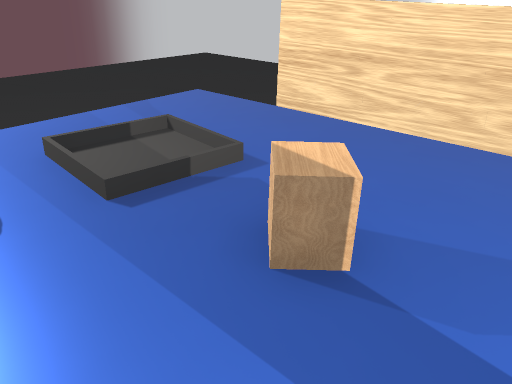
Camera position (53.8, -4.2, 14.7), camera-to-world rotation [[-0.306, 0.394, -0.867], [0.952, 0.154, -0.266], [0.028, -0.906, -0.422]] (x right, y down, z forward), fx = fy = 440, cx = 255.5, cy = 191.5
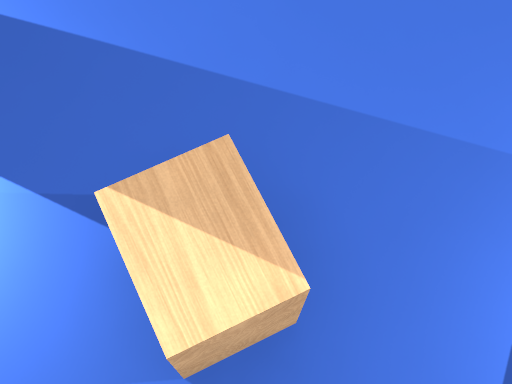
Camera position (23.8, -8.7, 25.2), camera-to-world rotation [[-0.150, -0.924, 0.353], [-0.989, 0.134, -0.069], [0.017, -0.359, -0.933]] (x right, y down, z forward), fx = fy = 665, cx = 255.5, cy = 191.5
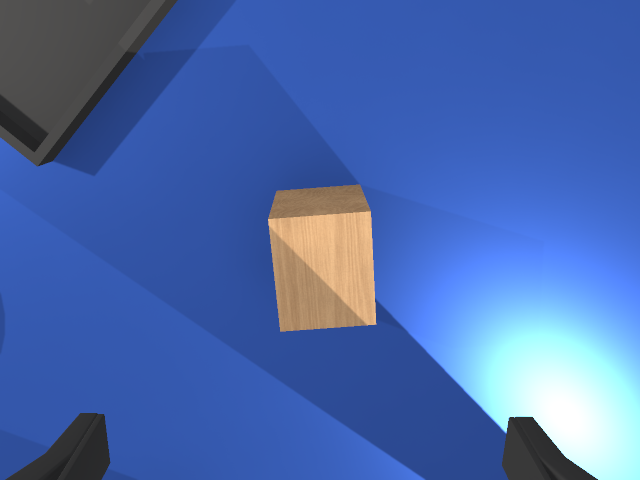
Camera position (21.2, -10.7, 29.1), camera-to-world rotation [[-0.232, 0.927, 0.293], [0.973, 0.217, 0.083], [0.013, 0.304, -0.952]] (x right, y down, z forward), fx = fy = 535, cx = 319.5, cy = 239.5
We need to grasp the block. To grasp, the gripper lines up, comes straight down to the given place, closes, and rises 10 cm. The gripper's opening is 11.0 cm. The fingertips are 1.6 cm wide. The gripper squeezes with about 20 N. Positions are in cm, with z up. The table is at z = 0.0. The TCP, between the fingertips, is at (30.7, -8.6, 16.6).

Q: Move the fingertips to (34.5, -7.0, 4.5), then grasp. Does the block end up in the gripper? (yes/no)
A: no

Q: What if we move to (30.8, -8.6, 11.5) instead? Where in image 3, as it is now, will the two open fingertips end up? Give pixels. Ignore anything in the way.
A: (158, 349) and (456, 352)

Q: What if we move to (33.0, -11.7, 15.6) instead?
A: (7, 458) and (372, 461)

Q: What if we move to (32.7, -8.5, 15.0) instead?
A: (122, 456) and (470, 458)

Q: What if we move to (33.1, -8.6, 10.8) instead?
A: (155, 390) and (434, 392)

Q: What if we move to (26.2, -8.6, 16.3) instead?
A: (132, 285) and (558, 291)
